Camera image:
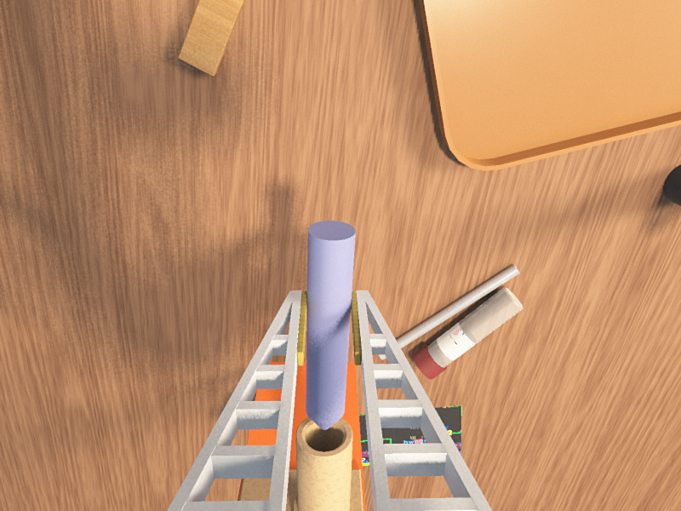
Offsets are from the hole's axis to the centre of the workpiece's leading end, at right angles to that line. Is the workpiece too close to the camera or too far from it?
Too far
